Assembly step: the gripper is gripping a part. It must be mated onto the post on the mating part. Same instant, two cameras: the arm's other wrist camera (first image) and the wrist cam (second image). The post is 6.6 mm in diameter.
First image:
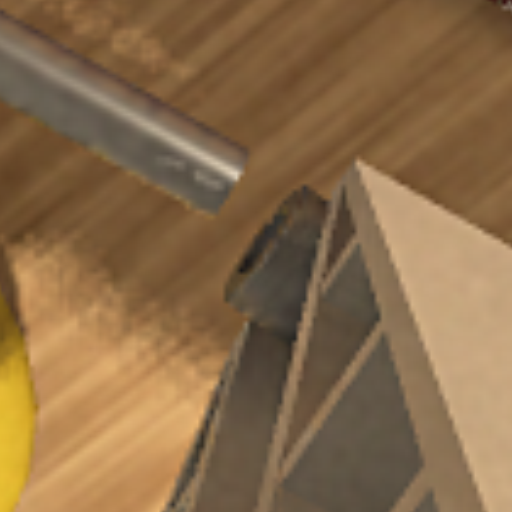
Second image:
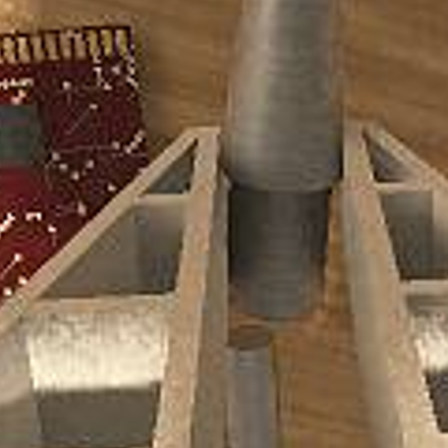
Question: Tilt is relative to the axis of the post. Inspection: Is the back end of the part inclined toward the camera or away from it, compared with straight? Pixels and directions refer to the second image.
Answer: The back end is inclined 2° toward the camera.
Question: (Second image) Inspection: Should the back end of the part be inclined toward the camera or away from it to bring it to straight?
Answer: The back end should be inclined 2° away from the camera.
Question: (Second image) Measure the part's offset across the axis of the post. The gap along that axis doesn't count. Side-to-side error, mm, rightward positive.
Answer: 3 mm
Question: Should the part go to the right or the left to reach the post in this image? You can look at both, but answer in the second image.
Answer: The left
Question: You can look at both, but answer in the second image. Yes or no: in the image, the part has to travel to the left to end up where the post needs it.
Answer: Yes
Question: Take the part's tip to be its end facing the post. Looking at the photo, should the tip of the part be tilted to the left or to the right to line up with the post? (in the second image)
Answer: To the right.
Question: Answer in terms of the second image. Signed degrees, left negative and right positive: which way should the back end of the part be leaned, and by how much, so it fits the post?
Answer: -6°
